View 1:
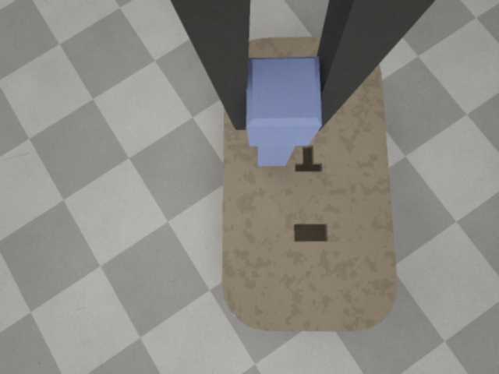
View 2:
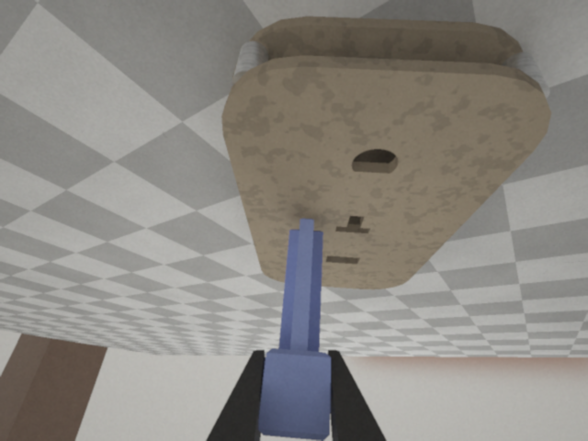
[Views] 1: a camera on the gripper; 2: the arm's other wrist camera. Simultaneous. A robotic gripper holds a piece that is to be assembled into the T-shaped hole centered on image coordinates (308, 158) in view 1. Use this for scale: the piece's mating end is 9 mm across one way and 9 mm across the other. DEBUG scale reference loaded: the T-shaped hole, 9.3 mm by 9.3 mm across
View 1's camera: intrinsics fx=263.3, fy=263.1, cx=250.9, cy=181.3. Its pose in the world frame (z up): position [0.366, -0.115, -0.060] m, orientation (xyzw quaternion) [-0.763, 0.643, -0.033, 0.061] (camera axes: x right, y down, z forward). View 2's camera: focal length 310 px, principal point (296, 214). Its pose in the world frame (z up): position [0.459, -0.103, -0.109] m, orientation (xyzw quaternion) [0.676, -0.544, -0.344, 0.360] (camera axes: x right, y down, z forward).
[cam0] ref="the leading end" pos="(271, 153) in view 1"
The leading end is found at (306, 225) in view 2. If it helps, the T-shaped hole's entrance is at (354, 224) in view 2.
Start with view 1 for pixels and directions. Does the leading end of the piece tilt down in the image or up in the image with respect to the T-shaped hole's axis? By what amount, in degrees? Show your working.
Leading end at (271, 153)
30 mm back along its center line: (277, 121)
If it were straight, that would be at (277, 121)
The difference has a component of 0.0 px up in the image
At about 4.26 px/mm, that's 0.0 / 4.26 = 0.0 mm
Its rear end leans asin(0.0 / 30) = 0° that way
=> 0°

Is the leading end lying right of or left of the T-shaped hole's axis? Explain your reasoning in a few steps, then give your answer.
Leading end at (271, 153), T-shaped hole at (308, 158)
Gap along the axis ≈ 2.0 mm
Pushed straight in, it lands at (271, 154)
Its miss has a component of 37.2 px left
Scale that way ≈ 2.91 px/mm
Offset = 37.2 / 2.91 = 12.8 mm
=> left

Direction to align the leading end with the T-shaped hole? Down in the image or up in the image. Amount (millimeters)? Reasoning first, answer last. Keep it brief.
Leading end at (271, 153), T-shaped hole at (308, 158)
Gap along the axis ≈ 2.0 mm
Pushed straight in, it lands at (271, 154)
Its miss has a component of 4.0 px up in the image
Scale that way ≈ 2.83 px/mm
Offset = 4.0 / 2.83 = 1.4 mm
=> 1.4 mm down
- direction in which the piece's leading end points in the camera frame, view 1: [0.03, 0.14, 0.99]
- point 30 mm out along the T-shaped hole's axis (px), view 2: (357, 344)
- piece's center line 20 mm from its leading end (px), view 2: (301, 301)
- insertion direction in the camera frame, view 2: [0.07, -0.86, 0.50]
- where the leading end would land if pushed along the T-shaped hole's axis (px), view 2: (307, 219)
